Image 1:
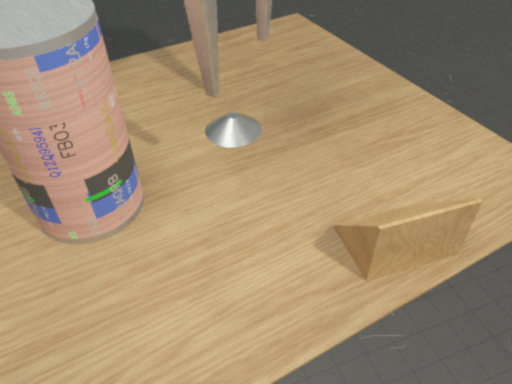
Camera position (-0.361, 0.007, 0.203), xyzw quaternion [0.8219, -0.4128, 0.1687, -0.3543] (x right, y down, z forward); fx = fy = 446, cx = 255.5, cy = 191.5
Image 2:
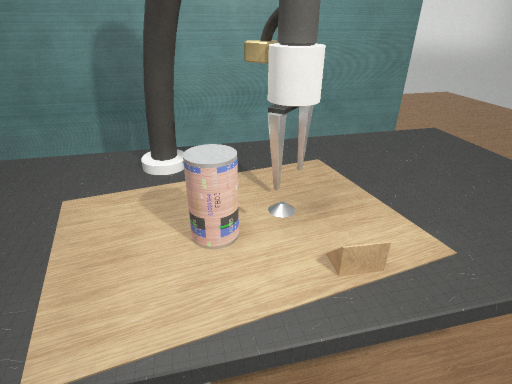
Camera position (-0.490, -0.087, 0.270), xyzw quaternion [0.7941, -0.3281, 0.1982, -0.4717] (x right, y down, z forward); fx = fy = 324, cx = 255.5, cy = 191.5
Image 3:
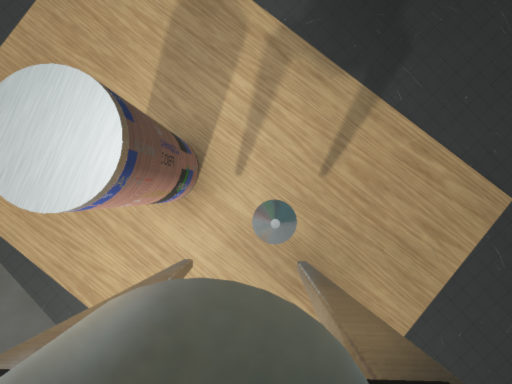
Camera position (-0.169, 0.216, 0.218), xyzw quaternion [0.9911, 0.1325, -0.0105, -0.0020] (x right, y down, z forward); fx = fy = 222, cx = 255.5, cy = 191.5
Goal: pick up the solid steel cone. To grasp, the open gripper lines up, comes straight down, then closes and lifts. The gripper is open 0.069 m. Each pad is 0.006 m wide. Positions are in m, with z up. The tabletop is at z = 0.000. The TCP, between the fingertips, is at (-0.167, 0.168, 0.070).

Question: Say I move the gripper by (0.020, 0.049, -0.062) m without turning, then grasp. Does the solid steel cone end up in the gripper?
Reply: No

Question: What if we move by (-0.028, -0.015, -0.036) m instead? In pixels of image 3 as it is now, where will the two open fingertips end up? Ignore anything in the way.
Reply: (169, 258) and (252, 259)

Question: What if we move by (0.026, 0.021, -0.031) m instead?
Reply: (242, 235) and (329, 236)

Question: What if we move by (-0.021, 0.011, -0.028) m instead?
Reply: (182, 231) and (269, 232)

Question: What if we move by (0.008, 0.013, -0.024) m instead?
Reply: (217, 239) and (306, 241)

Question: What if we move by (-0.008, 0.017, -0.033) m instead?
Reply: (201, 227) and (286, 229)

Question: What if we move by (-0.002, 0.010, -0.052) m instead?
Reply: (211, 233) and (287, 234)

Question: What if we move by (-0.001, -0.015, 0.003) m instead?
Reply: (184, 286) and (290, 288)

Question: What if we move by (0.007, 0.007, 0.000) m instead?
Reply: (205, 255) and (309, 257)
